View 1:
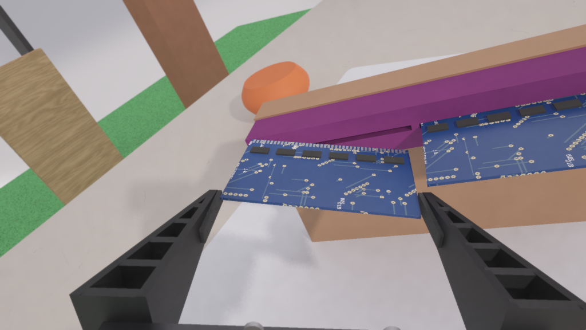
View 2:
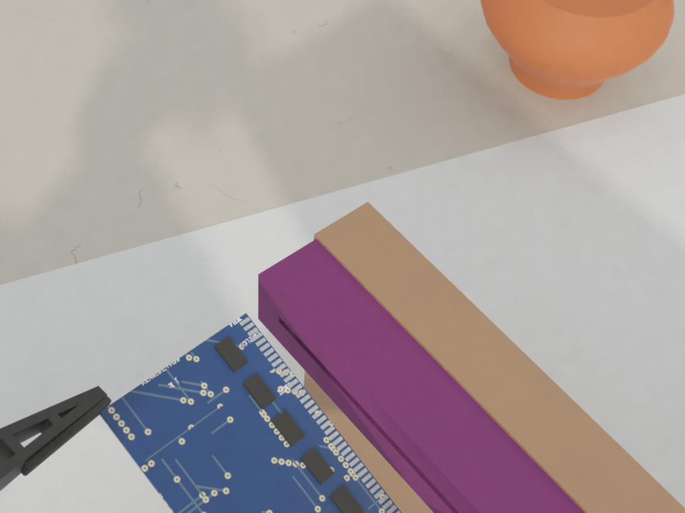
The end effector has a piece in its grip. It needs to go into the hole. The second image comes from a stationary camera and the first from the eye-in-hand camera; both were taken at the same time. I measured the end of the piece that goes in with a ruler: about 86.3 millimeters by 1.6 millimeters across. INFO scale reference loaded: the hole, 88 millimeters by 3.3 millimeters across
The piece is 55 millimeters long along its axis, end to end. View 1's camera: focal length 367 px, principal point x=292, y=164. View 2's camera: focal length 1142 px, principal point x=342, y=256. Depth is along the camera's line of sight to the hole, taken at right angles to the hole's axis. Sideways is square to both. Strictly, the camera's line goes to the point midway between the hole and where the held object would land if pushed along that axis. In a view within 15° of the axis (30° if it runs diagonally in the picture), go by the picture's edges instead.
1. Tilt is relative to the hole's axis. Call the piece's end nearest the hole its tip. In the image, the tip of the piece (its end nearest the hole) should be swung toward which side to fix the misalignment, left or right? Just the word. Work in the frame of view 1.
right

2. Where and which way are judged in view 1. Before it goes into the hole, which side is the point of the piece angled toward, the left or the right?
It's angled toward the left.

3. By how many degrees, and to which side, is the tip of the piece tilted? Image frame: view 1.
2° to the left

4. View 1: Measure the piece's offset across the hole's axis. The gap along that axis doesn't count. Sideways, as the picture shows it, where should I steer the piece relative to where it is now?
Further right

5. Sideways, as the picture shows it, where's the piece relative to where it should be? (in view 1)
Too far left

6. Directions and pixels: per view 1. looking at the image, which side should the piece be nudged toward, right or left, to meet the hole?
right

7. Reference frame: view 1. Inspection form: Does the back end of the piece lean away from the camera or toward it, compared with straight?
The back end leans 7° toward the camera.

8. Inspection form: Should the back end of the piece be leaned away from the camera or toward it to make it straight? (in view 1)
The back end should be leaned 7° away from the camera.

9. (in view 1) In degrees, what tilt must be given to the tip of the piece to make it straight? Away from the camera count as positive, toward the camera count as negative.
-7°

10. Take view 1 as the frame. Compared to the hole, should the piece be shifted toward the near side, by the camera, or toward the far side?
Toward the far side, 6 mm.

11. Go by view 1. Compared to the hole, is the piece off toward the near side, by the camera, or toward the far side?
Toward the near side, 6 mm.

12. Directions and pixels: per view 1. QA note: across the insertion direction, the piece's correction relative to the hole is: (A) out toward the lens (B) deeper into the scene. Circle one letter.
B

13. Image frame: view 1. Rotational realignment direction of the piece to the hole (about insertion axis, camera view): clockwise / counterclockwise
counterclockwise

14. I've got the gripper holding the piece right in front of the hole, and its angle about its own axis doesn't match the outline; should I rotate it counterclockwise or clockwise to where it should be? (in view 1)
Rotate it 19° counterclockwise.

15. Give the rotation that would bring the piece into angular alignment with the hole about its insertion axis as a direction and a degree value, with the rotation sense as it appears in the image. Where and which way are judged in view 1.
anticlockwise 19 deg
